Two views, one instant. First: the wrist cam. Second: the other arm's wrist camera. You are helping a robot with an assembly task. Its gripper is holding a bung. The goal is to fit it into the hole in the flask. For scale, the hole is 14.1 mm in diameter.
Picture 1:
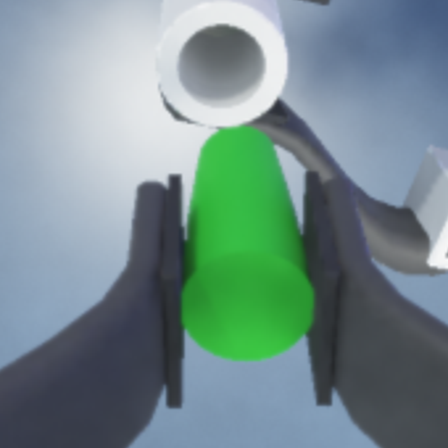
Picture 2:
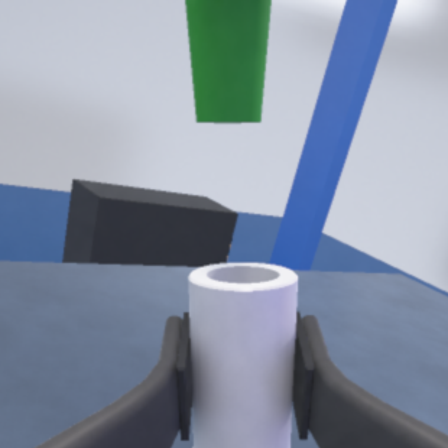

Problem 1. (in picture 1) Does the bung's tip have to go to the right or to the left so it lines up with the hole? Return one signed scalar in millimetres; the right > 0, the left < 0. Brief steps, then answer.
Leading end at (237, 161), hole at (221, 67)
Gap along the axis ≈ 26.6 mm
Pushed straight in, it lands at (232, 86)
Its miss has a component of 10.2 px to the right
Scale that way ≈ 6.33 px/mm
Offset = 10.2 / 6.33 = 1.6 mm
Answer: -1.6
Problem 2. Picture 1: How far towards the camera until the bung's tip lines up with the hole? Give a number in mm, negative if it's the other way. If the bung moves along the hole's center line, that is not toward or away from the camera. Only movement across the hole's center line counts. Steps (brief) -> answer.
Picture 1: leading end at (237, 161), hole at (221, 67)
Picture 2: leading end at (228, 122), hole at (243, 274)
Let g be the gap along the axis, d the offset away from picture 1's camera, and s the offset to the right in picture 1
s ≈ 1.6 mm
In picture 1 it looks 12.7 mm out along the axis: 0.36 g + 0.93 d - 0.01 s = 12.7
In picture 2 it looks 25.1 mm out along the axis: 0.97 g - 0.09 d - 0.22 s = 25.1
Solving: g = 26.6 mm, d = 3.4 mm
Answer: 3.4
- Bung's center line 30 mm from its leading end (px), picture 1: (245, 285)
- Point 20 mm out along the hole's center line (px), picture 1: (223, 119)
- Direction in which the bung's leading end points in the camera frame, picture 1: [-0.01, -0.52, 0.86]
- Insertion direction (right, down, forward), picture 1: [-0.01, -0.52, 0.86]
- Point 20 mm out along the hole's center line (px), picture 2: (243, 163)
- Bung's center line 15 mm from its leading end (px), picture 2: (228, 18)
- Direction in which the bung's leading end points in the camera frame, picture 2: [0.00, 0.93, 0.37]
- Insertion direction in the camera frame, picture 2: [0.00, 0.93, 0.37]
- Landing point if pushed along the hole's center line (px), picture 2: (228, 277)
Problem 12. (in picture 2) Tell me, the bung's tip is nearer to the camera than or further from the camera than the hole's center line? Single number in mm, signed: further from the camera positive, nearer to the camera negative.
-2.7
